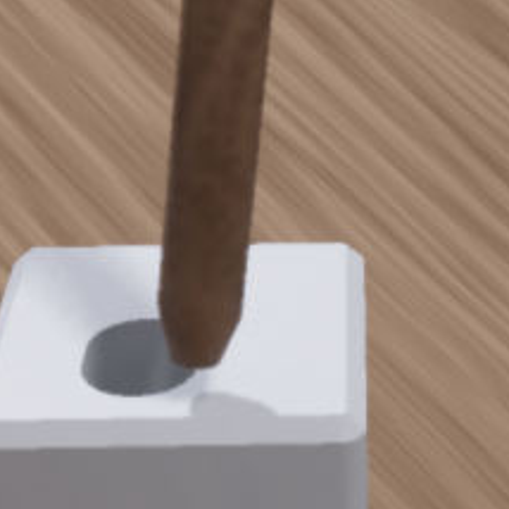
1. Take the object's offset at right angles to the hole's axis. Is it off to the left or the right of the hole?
right
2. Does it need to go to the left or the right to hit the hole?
left
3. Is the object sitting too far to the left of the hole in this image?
No
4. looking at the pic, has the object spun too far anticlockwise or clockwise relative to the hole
anticlockwise
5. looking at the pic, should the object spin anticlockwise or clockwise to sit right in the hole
clockwise
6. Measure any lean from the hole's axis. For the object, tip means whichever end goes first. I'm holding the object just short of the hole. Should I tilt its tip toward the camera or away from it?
Away from the camera.
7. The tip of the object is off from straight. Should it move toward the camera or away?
away
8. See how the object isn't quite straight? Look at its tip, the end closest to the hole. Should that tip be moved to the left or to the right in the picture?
Right
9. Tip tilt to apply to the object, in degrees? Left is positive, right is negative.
-9°
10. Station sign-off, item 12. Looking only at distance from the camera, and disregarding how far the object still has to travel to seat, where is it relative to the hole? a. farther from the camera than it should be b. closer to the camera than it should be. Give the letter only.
b
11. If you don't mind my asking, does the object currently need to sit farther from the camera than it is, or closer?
farther
